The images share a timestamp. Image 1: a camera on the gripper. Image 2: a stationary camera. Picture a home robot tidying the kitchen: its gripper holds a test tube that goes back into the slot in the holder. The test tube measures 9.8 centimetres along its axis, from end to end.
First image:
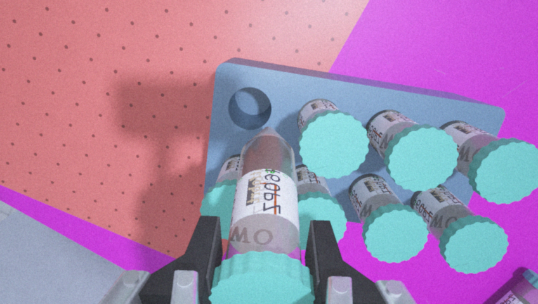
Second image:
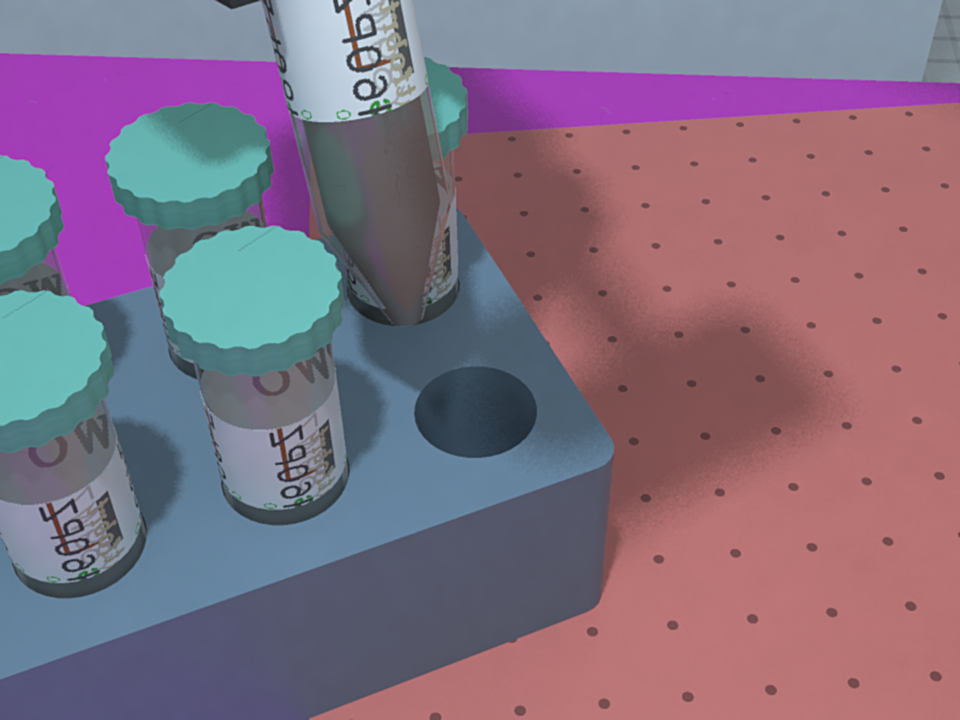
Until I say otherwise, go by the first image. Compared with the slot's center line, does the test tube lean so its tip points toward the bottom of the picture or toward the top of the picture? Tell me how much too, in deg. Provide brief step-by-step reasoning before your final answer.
Tip at (268, 131)
50 mm back along its center line: (266, 195)
If it were straight, that would be at (267, 164)
The difference has a component of 32.3 px toward the bottom of the picture
At about 2.2 px/mm, that's 32.3 / 2.2 = 14.7 mm
Its back end leans asin(14.7 / 50) = 17° that way, so its tip points toward the top of the picture
Final answer: 17° up

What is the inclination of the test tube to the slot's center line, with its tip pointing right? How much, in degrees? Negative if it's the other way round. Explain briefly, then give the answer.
Tip at (268, 131)
50 mm back along its center line: (266, 195)
If it were straight, that would be at (267, 164)
The difference has a component of 1.5 px left
At about 2.41 px/mm, that's 1.5 / 2.41 = 0.6 mm
Its back end leans asin(0.6 / 50) = 1° that way, so its tip points right
Final answer: 1

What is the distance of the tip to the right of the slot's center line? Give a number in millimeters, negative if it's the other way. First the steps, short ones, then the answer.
Tip at (268, 131), slot at (249, 109)
Gap along the axis ≈ 29.4 mm
Pushed straight in, it lands at (268, 119)
Its miss has a component of 18.9 px right
Scale that way ≈ 1.6 px/mm
Offset = 18.9 / 1.6 = 11.8 mm
Final answer: 11.8

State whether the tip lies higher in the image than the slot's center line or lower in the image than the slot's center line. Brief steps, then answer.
Tip at (268, 131), slot at (249, 109)
Gap along the axis ≈ 29.4 mm
Pushed straight in, it lands at (268, 119)
Its miss has a component of 10.0 px toward the bottom of the picture
Scale that way ≈ 1.57 px/mm
Offset = 10.0 / 1.57 = 6.4 mm
Final answer: lower

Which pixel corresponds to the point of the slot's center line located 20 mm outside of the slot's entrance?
(247, 116)

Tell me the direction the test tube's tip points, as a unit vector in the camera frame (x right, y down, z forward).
[0.02, -0.61, 0.79]

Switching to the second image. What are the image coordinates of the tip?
(407, 318)

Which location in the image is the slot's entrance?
(475, 410)

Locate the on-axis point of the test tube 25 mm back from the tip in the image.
(383, 208)

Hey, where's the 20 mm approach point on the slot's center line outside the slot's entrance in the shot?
(473, 346)

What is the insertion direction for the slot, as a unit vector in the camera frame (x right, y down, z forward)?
[0.01, 0.69, 0.72]

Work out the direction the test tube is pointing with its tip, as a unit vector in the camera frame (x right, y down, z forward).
[0.16, 0.84, 0.51]

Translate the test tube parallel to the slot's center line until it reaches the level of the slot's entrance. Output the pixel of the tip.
(414, 414)

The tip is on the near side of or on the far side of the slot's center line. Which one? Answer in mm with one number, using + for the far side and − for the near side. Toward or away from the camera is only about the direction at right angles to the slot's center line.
-0.2
